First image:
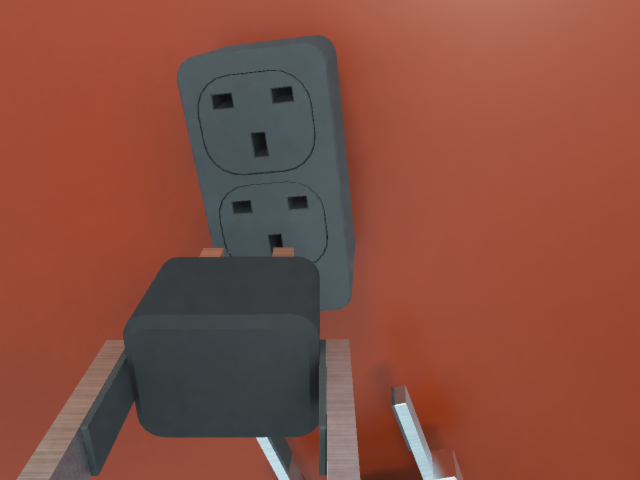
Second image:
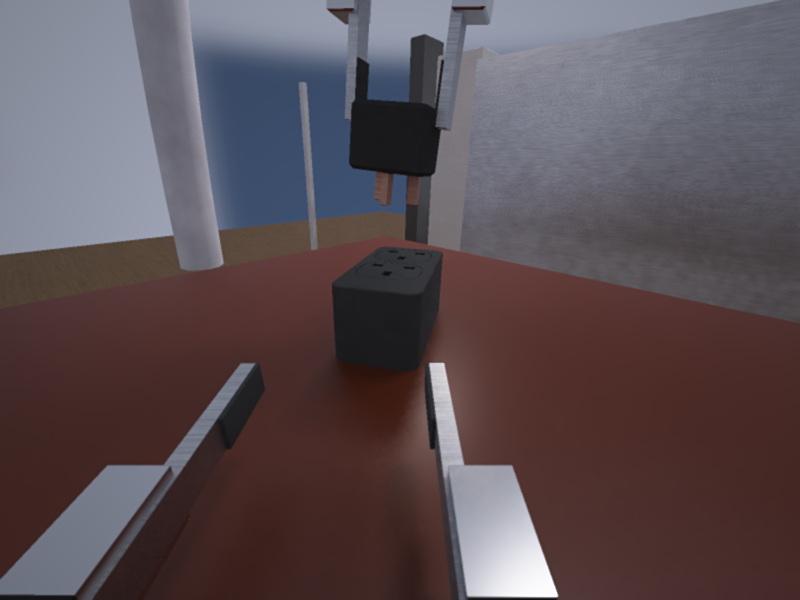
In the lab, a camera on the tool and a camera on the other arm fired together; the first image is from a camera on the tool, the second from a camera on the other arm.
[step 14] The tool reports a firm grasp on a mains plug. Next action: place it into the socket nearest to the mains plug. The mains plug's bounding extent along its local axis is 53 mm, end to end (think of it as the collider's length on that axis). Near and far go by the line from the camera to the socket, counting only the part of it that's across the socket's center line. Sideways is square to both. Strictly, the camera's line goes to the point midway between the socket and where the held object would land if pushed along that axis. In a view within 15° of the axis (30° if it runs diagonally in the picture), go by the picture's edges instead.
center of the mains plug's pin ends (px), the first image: (251, 279)
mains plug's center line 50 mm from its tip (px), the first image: (225, 378)
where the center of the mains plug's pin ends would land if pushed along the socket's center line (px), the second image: (389, 270)
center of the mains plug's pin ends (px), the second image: (390, 203)
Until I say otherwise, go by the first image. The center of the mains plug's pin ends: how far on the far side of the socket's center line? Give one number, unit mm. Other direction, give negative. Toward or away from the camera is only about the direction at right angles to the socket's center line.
0.3
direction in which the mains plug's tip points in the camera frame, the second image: [-0.10, 0.91, 0.39]
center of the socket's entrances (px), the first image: (273, 227)
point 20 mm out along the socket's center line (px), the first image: (264, 249)
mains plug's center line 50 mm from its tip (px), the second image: (398, 111)
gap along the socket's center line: 42.3 mm
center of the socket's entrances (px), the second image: (389, 270)
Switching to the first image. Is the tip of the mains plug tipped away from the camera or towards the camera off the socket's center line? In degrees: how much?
away, 2 degrees
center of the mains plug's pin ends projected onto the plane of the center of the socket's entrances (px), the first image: (273, 228)
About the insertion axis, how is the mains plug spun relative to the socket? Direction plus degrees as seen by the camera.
CW 6°
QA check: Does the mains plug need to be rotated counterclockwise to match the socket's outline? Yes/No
Yes
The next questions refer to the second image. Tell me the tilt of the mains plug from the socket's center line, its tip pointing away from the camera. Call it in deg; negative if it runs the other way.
1
